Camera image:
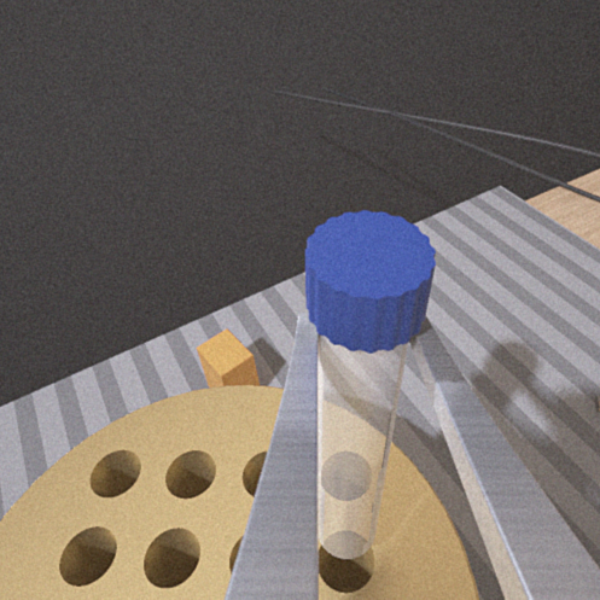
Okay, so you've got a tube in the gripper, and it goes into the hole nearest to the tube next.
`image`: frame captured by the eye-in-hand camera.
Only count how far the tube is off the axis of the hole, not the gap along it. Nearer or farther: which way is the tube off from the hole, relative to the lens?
Farther
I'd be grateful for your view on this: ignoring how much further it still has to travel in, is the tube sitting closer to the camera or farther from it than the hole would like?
farther
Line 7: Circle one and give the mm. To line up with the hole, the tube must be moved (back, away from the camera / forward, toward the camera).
Forward, toward the camera, 2.3 mm
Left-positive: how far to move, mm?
1.0 mm
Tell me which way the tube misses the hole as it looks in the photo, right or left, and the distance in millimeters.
Right, 1.0 millimeters
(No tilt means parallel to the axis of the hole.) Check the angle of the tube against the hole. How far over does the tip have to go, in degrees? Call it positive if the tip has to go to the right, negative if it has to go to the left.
+4°
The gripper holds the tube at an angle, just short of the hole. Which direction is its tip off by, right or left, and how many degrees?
Left, 4 degrees
